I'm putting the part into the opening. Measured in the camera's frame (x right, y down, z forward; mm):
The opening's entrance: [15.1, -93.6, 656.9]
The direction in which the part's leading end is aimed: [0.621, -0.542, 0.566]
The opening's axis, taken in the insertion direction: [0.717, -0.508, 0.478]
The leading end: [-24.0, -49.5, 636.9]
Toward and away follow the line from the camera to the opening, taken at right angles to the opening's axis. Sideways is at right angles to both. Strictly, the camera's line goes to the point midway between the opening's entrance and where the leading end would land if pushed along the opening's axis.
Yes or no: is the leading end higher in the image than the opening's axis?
No
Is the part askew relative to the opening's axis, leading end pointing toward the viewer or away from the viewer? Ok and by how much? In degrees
Away, 7 degrees
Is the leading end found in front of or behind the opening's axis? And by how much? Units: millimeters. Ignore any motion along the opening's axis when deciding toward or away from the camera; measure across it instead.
Behind, 8.2 mm
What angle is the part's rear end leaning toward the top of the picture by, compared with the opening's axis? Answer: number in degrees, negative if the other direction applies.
-4
